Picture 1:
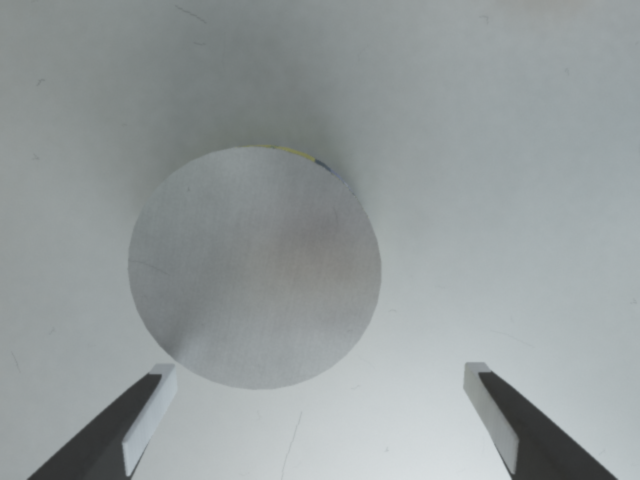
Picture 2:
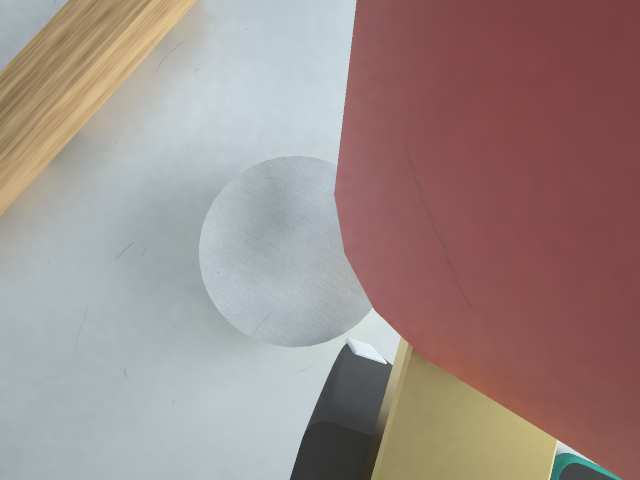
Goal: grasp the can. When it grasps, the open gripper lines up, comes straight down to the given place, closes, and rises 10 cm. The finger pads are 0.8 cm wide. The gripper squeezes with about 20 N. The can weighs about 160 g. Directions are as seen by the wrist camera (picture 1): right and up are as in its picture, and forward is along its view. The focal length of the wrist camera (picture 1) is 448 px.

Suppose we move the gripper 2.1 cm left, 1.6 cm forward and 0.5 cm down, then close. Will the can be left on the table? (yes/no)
yes

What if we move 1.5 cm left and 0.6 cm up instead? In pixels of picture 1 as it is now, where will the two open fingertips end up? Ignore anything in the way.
(135, 359) and (422, 357)

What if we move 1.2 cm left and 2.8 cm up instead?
(142, 299) and (429, 297)

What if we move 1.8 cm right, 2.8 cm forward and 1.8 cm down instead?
(241, 399) and (485, 398)

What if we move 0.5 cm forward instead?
(180, 373) and (459, 371)
